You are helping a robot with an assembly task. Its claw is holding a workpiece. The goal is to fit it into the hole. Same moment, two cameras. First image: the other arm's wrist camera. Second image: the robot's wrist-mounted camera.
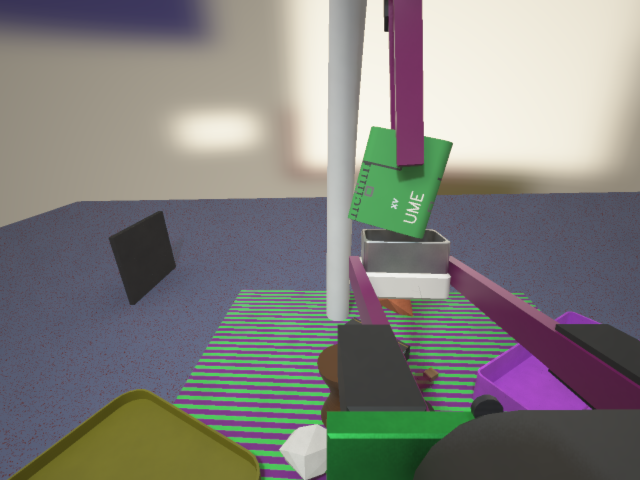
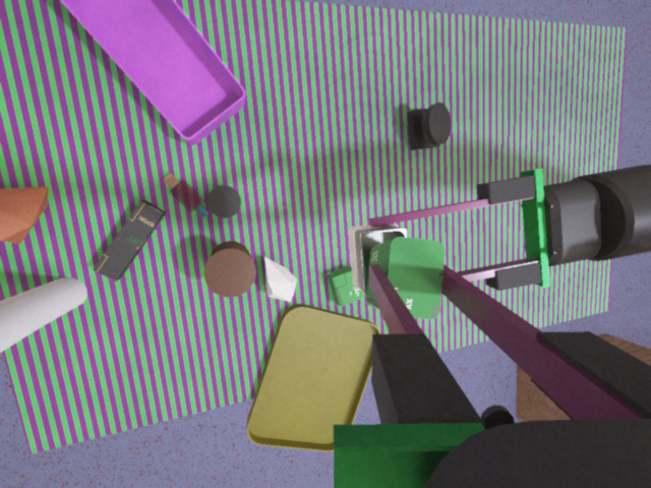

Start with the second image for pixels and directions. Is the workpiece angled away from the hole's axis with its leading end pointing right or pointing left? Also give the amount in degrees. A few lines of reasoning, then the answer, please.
Leading end at [389, 277]
30 mm back along its center line: [404, 277]
If it were straight, that would be at [407, 289]
The difference has a component of 2.7 px left
At about 1.69 px/mm, that's 2.7 / 1.69 = 1.6 mm
Its rear end leans asin(1.6 / 30) = 3° that way, so its leading end points right
So: 3° right

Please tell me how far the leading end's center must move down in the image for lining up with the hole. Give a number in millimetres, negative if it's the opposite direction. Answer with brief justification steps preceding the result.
Leading end at [389, 277], hole at [385, 262]
Gap along the axis ≈ 5.5 mm
Pushed straight in, it lands at [387, 275]
Its miss has a component of 13.5 px down in the image
Scale that way ≈ 1.45 px/mm
Offset = 13.5 / 1.45 = 9.3 mm
So: -9.3

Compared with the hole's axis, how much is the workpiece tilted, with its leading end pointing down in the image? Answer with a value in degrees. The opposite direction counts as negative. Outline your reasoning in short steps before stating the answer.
Leading end at [389, 277]
30 mm back along its center line: [404, 277]
If it were straight, that would be at [407, 289]
The difference has a component of 12.0 px up in the image
At about 1.71 px/mm, that's 12.0 / 1.71 = 7.0 mm
Its rear end leans asin(7.0 / 30) = 13° that way, so its leading end points down in the image
So: 13

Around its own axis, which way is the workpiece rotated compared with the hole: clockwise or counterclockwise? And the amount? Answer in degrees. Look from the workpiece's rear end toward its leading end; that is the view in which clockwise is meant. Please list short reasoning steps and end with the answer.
Across its leading end, its midline runs from [387, 308] to [392, 247]
Matched to the hole, that would run from [393, 308] to [385, 247]
So it's rolled about 13° clockwise
So: 13° clockwise

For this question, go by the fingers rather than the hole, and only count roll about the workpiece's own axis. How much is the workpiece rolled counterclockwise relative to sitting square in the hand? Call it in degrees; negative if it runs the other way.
-7

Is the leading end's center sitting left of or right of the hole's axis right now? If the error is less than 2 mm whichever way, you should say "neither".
neither

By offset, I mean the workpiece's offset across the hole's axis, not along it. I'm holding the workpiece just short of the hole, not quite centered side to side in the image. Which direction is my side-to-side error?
Rightward.
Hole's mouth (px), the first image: [402, 235]
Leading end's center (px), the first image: [385, 225]
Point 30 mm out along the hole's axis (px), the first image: [405, 180]
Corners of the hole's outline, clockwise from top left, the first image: [363, 229], [433, 229], [448, 242], [366, 241]
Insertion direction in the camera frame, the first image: [0.01, 0.97, 0.24]
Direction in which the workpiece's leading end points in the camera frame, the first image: [-0.23, 0.95, 0.22]
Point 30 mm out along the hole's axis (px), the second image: [402, 271]
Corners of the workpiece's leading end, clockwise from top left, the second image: [371, 244], [413, 249], [408, 310], [365, 305]
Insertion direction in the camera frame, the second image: [-0.13, -0.13, 0.98]
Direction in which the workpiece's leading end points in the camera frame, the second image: [-0.07, 0.10, 0.99]
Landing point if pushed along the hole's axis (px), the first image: [385, 235]

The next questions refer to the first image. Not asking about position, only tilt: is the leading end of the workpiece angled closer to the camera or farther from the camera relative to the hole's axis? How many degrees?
4° closer

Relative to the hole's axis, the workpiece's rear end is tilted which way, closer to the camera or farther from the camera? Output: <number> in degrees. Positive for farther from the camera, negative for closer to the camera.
4

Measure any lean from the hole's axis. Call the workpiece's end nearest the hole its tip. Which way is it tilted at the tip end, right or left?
left

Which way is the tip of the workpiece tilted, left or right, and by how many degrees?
Left, 13 degrees
